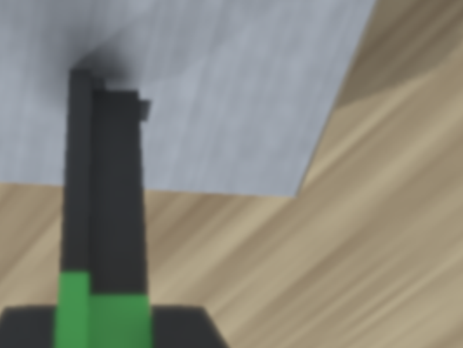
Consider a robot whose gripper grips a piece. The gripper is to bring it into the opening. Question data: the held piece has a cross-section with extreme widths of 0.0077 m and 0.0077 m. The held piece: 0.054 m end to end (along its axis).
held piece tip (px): (104, 101)
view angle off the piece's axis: 29.0 degrees
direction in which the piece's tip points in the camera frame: [0.00, -0.69, 0.72]
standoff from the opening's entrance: 1.2 mm
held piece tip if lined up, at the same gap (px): (117, 115)
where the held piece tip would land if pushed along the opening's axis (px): (102, 94)
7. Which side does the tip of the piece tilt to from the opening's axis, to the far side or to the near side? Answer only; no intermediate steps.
far side
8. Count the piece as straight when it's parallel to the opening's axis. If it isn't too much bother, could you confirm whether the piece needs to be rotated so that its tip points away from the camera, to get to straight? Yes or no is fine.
No
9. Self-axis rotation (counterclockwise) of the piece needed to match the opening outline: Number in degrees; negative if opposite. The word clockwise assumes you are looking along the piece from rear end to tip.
-10.0
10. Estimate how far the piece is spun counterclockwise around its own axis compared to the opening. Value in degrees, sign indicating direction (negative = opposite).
10.0
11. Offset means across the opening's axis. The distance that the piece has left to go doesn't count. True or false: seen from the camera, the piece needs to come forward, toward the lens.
False
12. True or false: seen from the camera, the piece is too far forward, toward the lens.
True
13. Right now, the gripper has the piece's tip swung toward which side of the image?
Right
